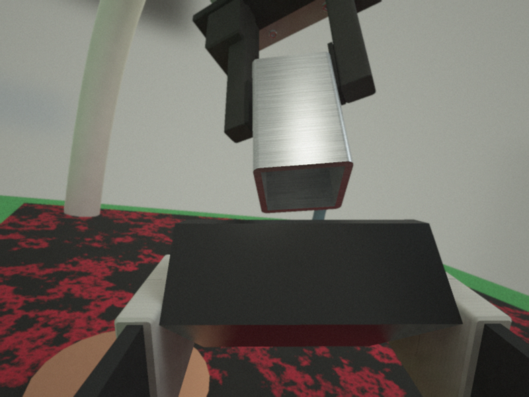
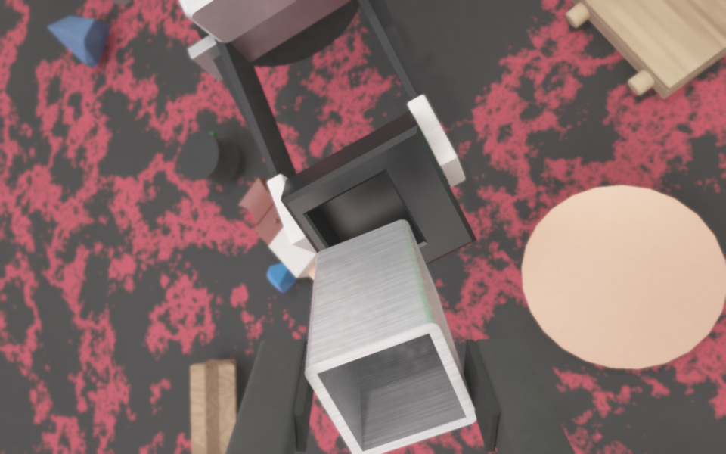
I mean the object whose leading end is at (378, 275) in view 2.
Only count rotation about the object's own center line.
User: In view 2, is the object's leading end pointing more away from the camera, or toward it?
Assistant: Away
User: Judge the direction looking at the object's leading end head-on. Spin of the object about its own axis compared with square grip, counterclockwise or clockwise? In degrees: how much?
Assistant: Clockwise, 23°
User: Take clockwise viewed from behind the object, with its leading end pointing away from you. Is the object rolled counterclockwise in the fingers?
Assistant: Yes
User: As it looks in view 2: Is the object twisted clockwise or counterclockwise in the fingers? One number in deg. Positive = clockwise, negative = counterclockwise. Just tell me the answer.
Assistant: -23
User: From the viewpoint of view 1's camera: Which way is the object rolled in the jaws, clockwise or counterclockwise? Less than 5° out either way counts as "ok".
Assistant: Clockwise
